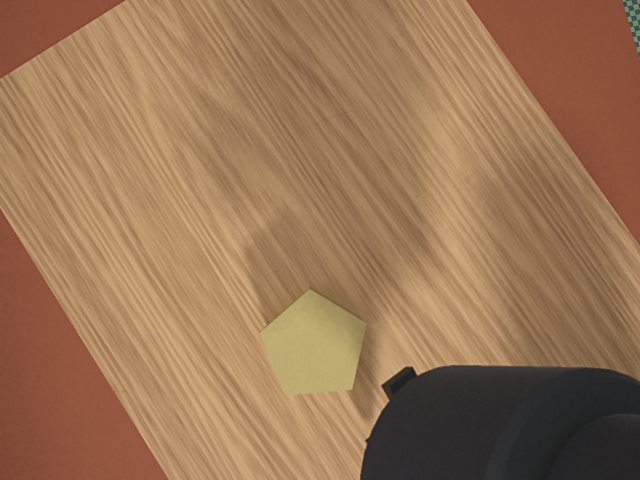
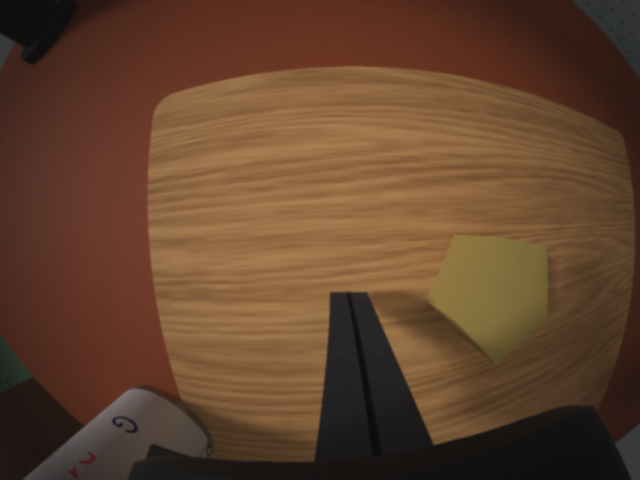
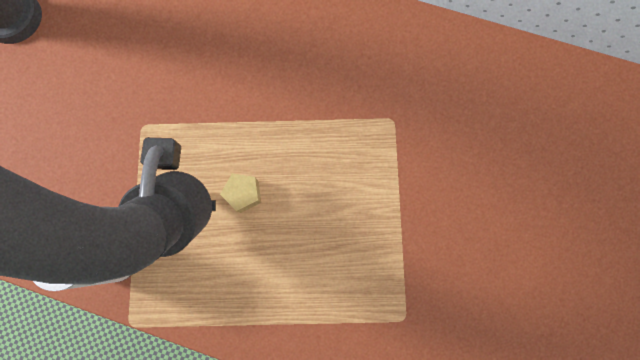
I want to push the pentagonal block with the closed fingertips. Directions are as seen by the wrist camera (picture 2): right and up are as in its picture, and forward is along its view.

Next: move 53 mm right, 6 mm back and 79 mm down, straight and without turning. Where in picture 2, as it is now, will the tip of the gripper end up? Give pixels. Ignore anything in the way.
[447, 441]

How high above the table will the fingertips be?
20 mm

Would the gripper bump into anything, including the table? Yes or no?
No

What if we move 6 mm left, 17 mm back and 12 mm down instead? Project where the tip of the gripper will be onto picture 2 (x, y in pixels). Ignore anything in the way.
[332, 342]

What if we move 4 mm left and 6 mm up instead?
[337, 280]
